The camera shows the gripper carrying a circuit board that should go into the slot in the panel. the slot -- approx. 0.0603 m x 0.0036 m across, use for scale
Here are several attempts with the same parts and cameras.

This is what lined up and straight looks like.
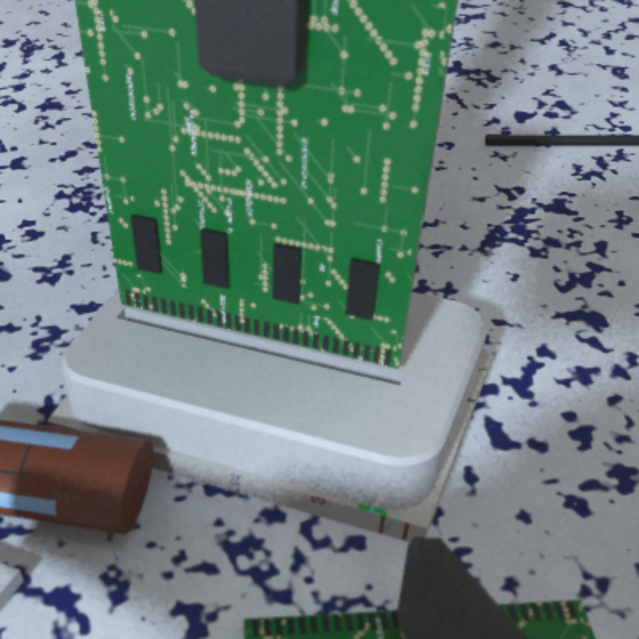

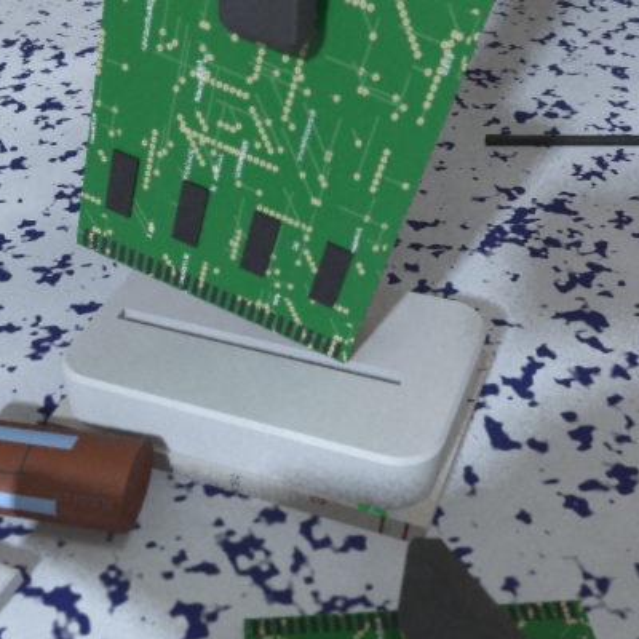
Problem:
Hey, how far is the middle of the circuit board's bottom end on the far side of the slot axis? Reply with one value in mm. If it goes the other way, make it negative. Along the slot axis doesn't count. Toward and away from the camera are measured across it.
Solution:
4

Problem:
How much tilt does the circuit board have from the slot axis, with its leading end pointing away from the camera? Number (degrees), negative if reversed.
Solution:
-3

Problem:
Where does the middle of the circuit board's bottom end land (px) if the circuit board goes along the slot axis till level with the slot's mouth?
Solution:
(211, 332)

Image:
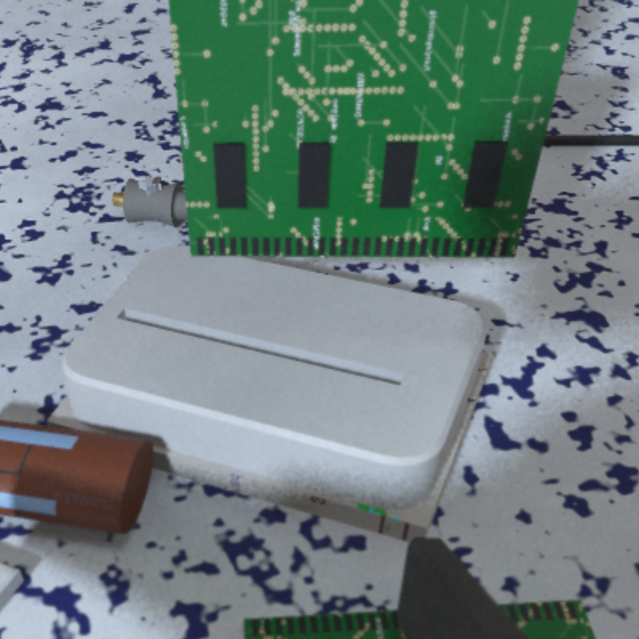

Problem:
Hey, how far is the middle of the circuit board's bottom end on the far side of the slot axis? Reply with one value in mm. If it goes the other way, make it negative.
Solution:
3

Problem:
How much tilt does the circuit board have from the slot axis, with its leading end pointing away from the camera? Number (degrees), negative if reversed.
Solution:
0

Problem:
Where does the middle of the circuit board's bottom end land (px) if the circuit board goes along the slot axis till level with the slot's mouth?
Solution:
(342, 337)

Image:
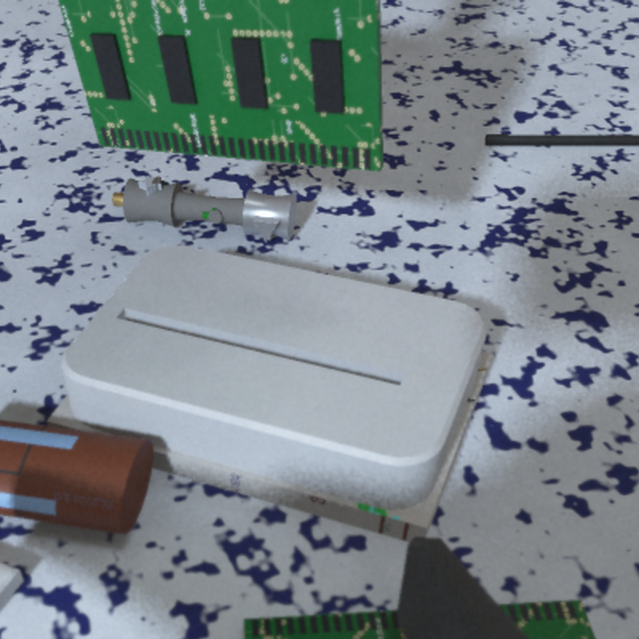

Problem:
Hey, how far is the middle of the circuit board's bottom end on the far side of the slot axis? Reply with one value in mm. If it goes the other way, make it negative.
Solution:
18

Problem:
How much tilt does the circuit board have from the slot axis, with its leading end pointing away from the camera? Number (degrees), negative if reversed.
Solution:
1

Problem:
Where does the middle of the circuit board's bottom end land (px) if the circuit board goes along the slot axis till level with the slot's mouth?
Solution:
(235, 291)

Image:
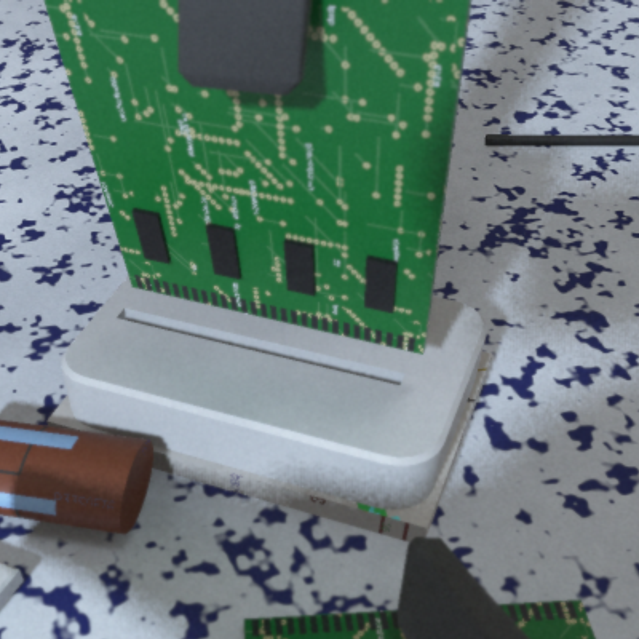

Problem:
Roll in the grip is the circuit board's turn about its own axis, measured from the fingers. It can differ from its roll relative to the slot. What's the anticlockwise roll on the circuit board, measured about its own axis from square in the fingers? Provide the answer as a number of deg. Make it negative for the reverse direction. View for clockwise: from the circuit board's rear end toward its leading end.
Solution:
-14

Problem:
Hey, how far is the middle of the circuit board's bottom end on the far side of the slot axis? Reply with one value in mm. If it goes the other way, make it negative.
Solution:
-3

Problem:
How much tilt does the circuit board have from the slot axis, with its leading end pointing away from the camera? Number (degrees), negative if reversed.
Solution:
13

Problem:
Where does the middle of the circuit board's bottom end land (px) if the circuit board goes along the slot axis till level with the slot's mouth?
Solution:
(271, 355)

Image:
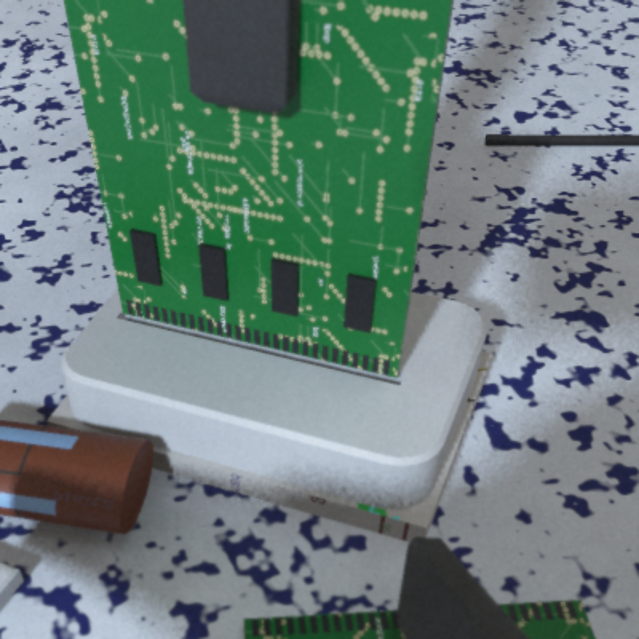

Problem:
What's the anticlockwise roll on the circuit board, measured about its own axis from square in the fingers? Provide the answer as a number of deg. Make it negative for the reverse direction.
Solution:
0

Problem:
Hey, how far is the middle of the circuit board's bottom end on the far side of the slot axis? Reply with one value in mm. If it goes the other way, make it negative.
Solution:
0

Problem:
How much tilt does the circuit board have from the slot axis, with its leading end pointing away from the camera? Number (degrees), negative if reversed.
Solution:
3

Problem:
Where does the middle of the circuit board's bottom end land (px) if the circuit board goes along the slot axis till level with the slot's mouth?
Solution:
(254, 344)

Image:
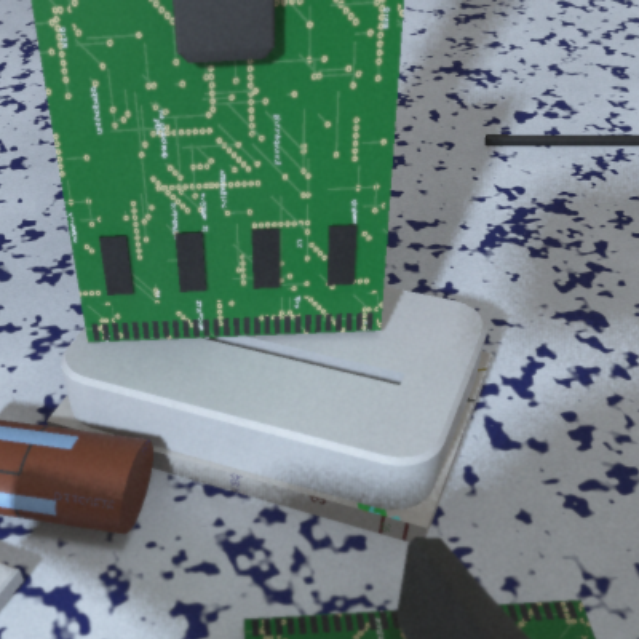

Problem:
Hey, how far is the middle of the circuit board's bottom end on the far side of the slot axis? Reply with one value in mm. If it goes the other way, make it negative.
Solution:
2

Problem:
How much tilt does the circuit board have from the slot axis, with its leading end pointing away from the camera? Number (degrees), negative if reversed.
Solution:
-12

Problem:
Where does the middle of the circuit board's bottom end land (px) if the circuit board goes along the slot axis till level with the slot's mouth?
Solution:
(233, 339)

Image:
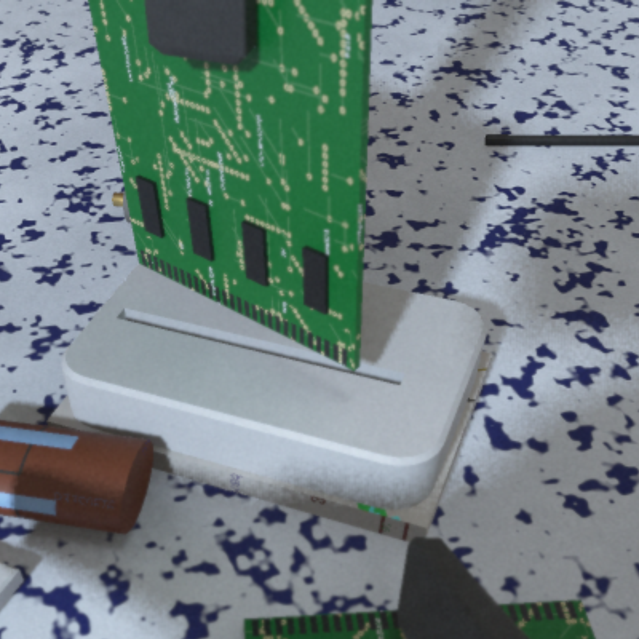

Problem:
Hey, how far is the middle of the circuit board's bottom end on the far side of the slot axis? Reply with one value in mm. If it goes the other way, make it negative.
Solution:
3

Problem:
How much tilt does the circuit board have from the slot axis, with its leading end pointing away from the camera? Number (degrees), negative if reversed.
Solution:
-1

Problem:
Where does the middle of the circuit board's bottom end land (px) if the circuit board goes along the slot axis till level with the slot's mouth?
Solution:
(240, 336)
